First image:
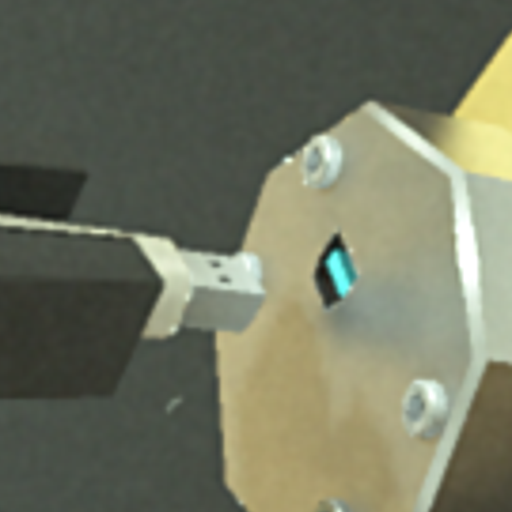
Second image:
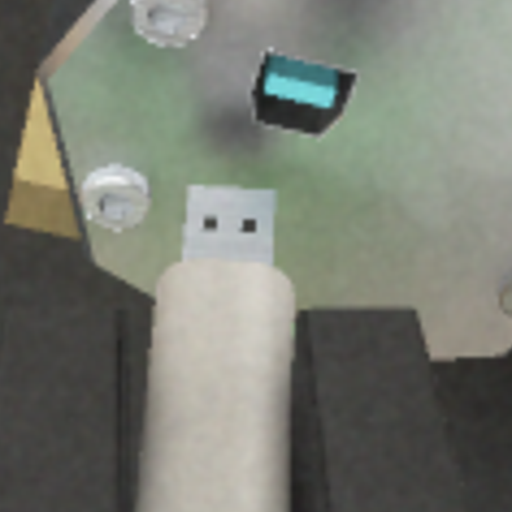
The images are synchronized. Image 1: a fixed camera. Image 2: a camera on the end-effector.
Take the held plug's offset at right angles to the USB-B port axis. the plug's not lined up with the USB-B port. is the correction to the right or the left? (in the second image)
to the right
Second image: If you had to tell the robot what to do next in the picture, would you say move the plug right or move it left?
I'd say move it right.
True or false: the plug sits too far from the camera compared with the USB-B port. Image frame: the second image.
True
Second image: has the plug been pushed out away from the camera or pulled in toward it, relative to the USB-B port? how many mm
pushed out away from the camera, 9.5 mm
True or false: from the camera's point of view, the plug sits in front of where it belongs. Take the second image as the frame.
False
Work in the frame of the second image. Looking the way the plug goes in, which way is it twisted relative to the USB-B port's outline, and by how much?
Counterclockwise, 11°
